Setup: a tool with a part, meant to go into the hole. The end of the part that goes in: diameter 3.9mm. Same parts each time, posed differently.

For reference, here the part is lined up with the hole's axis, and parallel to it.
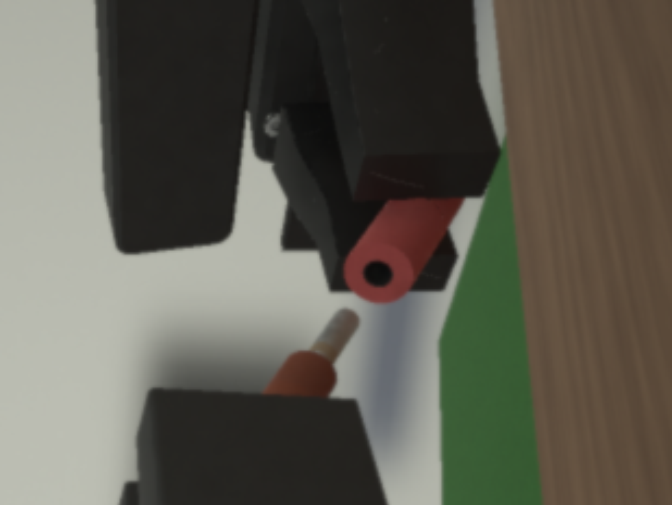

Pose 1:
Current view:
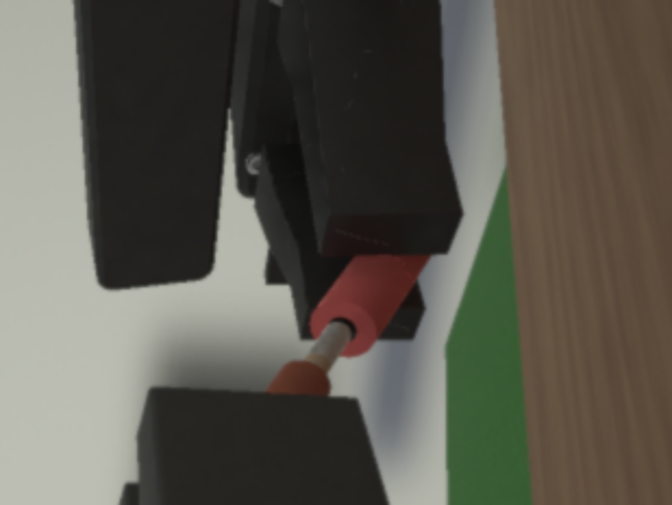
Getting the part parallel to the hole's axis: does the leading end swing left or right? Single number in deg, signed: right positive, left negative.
1
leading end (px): (338, 333)
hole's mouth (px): (342, 329)

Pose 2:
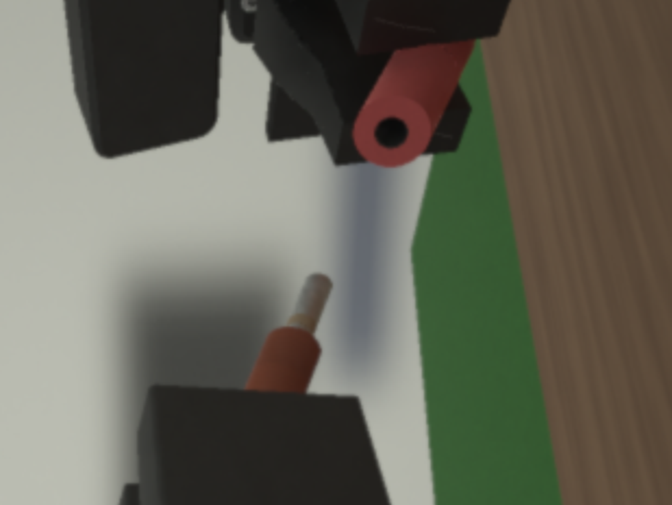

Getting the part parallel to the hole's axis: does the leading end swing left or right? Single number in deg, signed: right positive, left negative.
4
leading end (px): (318, 283)
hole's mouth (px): (391, 132)

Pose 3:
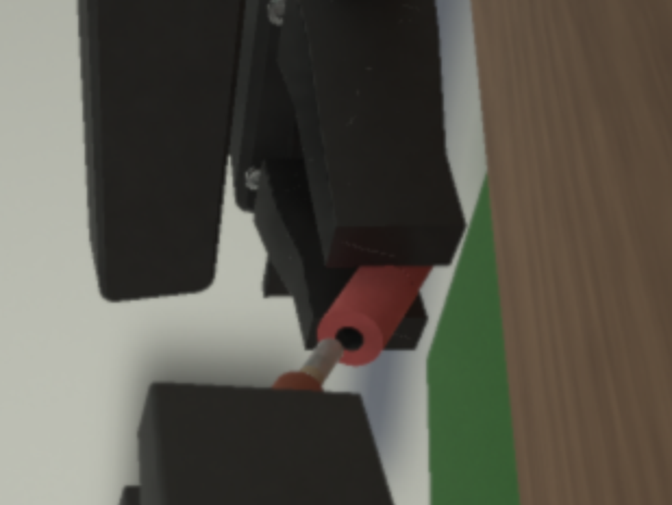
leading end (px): (330, 349)
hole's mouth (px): (349, 338)

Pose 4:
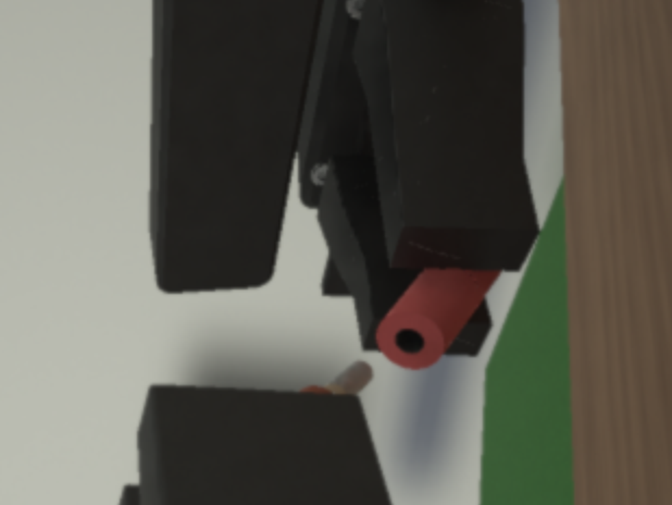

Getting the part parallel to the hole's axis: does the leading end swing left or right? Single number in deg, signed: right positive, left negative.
-6
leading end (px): (361, 372)
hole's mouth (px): (409, 341)

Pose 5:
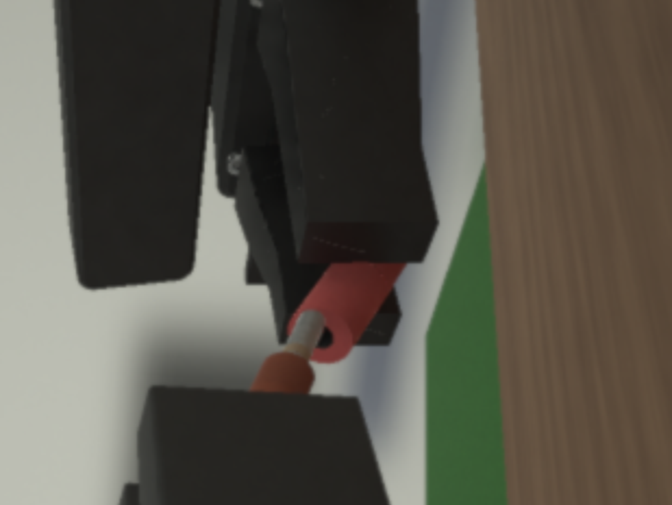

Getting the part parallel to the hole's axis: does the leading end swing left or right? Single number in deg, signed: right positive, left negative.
7
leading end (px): (312, 320)
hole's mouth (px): (319, 336)

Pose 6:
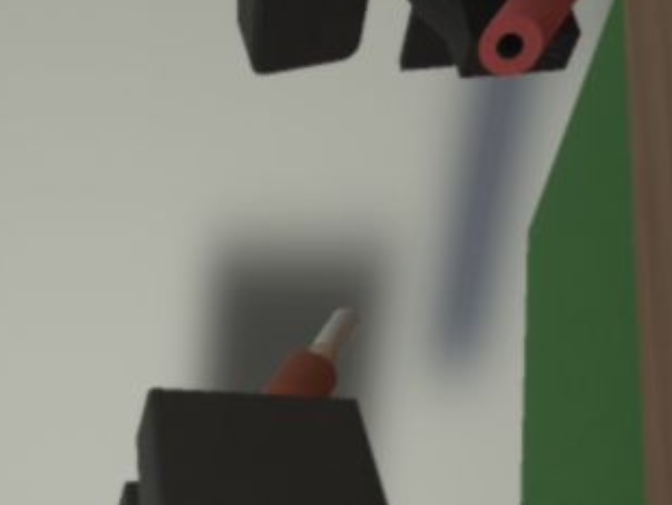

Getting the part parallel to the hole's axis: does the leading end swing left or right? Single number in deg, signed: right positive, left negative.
0
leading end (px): (346, 319)
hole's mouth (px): (509, 46)

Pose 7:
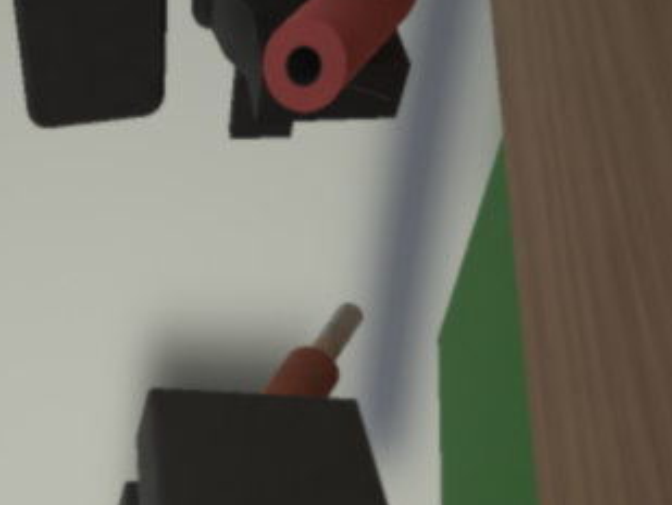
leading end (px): (349, 314)
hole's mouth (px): (303, 66)
